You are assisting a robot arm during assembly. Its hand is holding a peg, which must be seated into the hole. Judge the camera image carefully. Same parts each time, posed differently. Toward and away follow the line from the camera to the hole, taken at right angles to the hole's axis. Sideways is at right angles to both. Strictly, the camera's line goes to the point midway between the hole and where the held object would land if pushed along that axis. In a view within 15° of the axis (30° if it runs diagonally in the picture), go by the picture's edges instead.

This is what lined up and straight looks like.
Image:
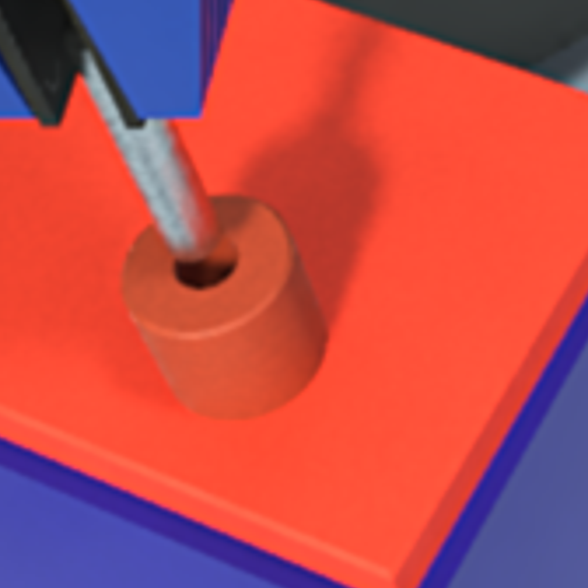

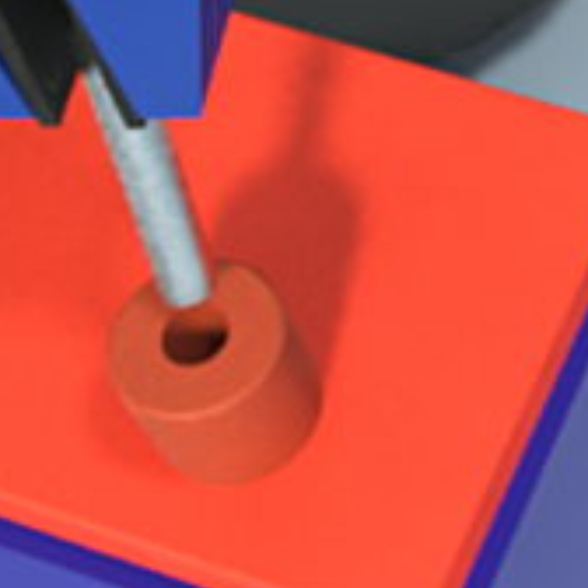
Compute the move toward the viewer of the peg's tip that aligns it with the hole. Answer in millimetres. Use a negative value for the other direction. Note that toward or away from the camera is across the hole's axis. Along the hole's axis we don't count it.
2.5
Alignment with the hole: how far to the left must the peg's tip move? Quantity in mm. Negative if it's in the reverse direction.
1.5

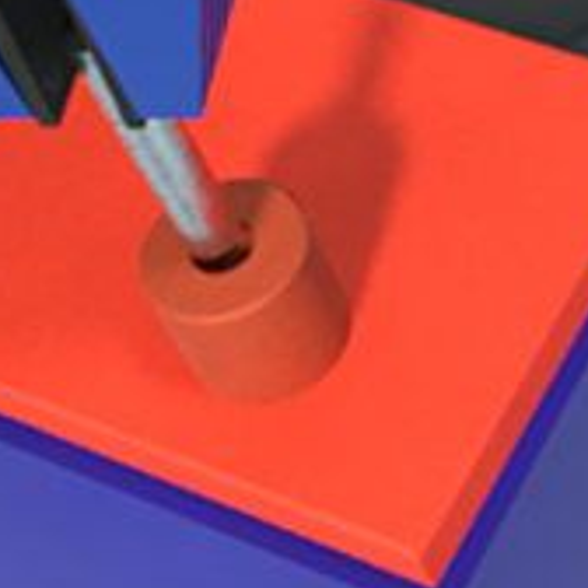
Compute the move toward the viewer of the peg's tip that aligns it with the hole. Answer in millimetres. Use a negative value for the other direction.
-0.2
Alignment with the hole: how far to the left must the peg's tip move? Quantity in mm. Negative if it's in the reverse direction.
-0.1

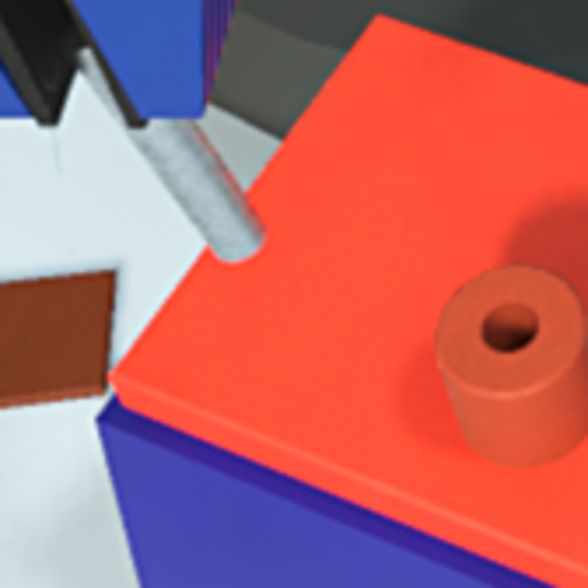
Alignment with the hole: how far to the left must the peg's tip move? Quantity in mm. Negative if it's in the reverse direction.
-18.6
